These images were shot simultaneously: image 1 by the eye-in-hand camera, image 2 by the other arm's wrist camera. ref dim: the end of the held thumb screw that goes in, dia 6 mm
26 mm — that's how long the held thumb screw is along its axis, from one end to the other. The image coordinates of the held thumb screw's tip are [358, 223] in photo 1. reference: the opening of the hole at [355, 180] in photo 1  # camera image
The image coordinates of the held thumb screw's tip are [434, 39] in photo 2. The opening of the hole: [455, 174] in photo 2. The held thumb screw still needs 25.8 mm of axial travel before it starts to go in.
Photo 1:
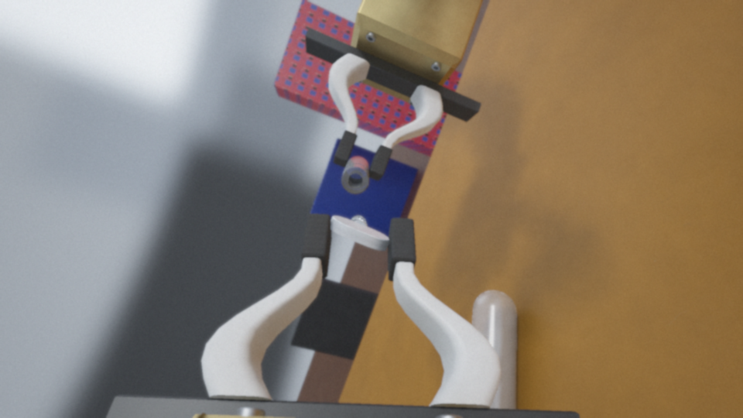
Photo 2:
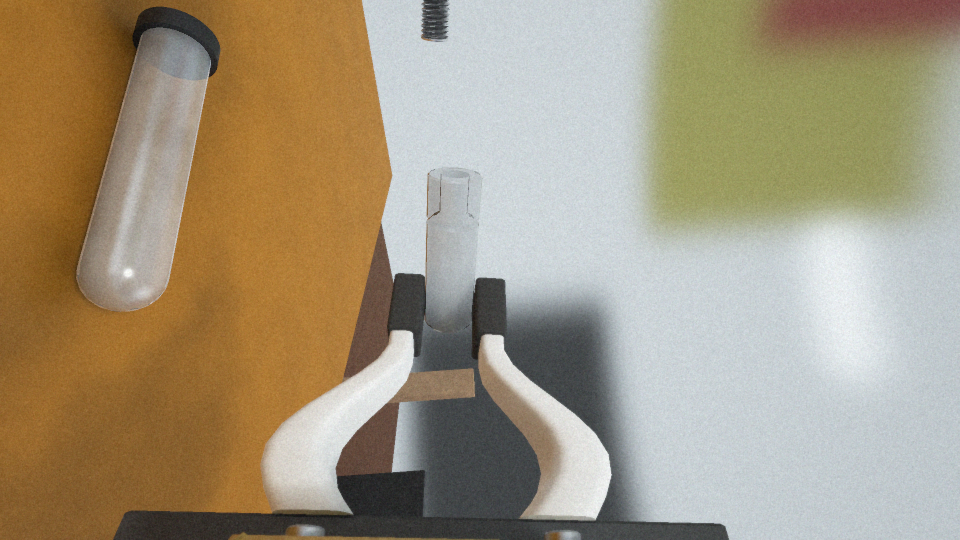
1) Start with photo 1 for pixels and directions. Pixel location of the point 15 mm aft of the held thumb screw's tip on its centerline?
[359, 230]

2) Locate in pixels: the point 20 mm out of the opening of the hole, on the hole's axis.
[353, 190]

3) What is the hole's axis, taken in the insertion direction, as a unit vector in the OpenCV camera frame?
[-0.01, -0.26, 0.97]

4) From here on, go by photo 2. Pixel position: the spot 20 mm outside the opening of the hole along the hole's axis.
[459, 74]

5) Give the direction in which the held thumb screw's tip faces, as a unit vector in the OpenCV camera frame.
[-0.08, 0.81, 0.58]

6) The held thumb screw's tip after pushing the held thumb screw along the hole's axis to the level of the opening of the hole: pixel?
[431, 161]

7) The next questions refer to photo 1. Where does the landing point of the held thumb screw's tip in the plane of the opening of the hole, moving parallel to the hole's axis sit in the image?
[359, 205]

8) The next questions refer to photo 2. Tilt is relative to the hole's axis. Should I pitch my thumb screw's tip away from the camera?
No.

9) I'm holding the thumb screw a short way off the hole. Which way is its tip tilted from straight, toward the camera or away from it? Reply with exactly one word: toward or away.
away

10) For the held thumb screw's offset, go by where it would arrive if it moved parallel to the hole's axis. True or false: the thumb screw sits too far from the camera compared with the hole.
True

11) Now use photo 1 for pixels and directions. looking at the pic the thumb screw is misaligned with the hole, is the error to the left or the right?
to the right

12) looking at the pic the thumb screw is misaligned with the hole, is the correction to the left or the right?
to the left
